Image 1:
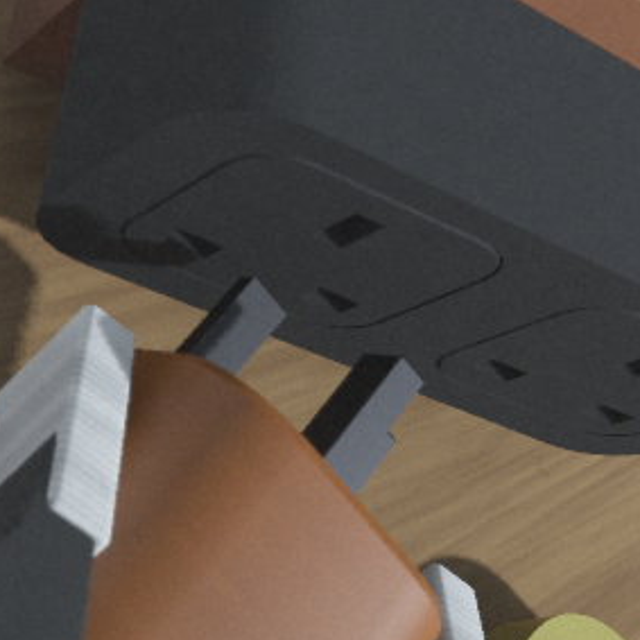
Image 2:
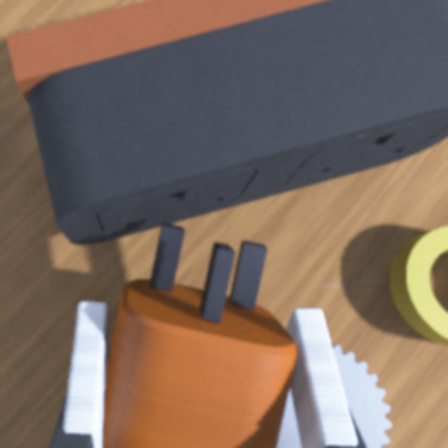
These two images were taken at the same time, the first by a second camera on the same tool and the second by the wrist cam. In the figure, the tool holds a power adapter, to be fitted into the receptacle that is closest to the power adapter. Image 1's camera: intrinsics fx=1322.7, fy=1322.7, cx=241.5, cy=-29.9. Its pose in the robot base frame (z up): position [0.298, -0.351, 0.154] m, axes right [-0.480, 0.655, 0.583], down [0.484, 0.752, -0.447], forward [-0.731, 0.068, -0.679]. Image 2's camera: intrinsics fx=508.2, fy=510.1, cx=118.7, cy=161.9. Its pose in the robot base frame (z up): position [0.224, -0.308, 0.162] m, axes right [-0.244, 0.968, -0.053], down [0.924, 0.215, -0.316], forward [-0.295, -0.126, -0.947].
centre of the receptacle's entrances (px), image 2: (174, 204)
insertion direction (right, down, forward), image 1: [0.10, -0.79, 0.61]
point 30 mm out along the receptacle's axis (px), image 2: (211, 322)
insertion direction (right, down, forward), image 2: [-0.26, -0.91, 0.32]
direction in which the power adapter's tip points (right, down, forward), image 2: [0.21, -0.98, -0.02]
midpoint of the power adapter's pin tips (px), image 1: (361, 361)
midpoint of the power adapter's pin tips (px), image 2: (219, 240)
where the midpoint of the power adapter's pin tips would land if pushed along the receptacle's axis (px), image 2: (204, 194)

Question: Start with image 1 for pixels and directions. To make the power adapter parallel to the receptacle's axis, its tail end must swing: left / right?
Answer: right

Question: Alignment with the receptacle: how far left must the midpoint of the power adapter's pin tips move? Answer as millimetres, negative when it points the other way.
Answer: 7.2
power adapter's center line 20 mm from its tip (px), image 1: (254, 495)
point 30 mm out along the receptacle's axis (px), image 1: (288, 502)
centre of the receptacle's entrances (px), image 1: (308, 250)
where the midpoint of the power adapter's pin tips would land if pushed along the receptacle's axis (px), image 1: (365, 268)
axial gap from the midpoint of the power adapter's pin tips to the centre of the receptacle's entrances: 12.0 mm

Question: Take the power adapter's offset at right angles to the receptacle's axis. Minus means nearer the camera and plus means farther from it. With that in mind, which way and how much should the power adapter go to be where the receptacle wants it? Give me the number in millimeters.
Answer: -3.6 mm

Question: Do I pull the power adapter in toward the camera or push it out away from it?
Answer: Pull it in toward the camera, 3.6 mm.
